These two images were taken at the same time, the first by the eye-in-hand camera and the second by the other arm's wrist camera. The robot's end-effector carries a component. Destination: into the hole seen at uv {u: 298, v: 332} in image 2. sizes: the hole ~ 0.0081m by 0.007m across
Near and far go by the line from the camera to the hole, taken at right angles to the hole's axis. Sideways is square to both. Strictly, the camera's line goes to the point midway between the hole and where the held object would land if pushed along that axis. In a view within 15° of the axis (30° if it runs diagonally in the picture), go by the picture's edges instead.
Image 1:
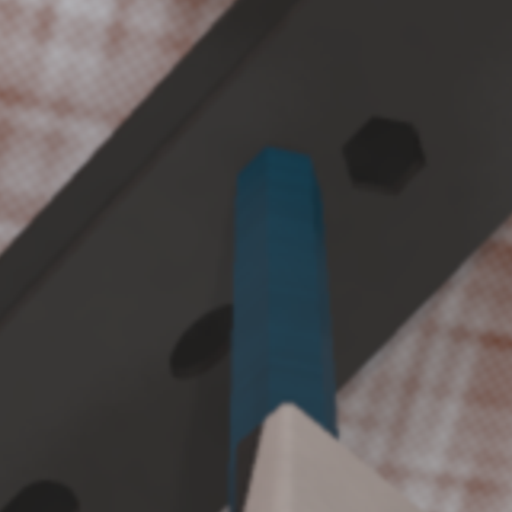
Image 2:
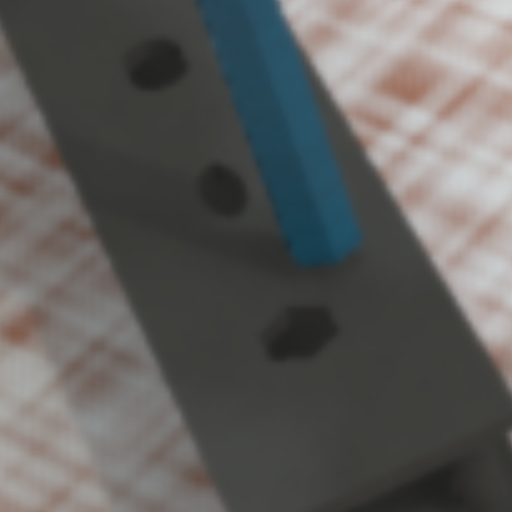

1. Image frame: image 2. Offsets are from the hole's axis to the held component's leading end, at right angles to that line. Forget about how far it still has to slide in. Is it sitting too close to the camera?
No
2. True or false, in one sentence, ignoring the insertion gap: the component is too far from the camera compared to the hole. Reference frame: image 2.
True, it is too far from the camera.
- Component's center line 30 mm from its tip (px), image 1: [283, 344]
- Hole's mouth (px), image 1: [384, 156]
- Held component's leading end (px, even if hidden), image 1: [279, 182]
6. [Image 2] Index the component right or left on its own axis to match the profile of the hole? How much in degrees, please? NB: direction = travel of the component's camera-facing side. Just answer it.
0°
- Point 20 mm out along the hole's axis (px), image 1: [430, 231]
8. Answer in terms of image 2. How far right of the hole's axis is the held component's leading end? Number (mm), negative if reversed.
5.5
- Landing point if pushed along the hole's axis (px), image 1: [276, 175]
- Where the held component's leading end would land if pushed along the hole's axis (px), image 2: [331, 259]
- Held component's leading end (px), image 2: [326, 247]
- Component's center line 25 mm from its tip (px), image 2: [255, 48]
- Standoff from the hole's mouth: 1.9 mm
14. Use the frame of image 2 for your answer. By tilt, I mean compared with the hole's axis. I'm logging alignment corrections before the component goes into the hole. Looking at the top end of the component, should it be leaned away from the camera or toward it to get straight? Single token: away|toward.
toward
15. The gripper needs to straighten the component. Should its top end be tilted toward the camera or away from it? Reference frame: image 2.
toward
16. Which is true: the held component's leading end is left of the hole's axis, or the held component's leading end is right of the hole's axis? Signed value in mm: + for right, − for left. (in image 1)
-9.4
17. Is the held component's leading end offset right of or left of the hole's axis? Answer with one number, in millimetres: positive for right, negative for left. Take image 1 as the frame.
-9.4
